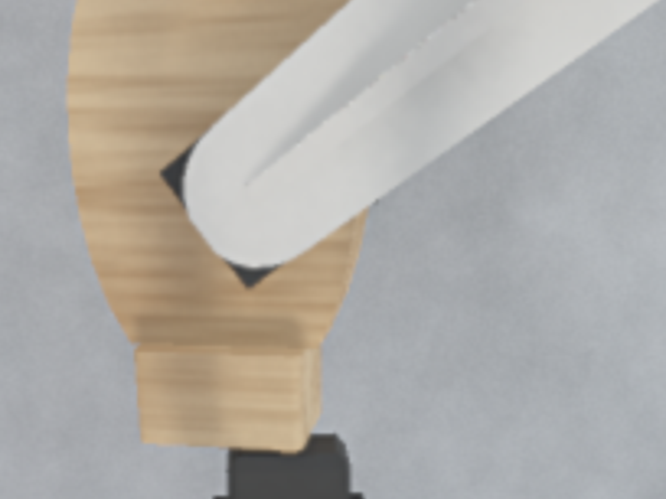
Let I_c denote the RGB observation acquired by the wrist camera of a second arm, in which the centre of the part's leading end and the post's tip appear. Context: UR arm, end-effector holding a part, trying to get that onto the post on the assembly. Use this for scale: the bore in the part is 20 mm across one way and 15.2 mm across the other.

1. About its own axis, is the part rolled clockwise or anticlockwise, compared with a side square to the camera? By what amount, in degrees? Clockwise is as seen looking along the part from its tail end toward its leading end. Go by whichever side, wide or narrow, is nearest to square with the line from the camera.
14 degrees clockwise

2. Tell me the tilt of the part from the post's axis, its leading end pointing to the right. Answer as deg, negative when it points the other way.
0

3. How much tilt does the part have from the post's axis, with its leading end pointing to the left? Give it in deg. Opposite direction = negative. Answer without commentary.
0

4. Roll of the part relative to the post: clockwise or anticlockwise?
clockwise

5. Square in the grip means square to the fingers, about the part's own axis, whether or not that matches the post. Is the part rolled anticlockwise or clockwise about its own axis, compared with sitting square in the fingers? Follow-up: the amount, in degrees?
12 degrees clockwise

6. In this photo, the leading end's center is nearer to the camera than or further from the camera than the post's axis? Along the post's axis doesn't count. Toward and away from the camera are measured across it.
further

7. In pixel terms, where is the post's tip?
[287, 444]

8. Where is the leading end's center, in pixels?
[234, 426]

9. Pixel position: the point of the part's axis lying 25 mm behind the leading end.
[228, 269]

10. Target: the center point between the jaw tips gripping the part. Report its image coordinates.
[208, 223]

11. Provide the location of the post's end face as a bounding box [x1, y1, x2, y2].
[235, 432, 341, 457]

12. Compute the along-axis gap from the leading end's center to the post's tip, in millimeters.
0.8

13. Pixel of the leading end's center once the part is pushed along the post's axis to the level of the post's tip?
[234, 431]
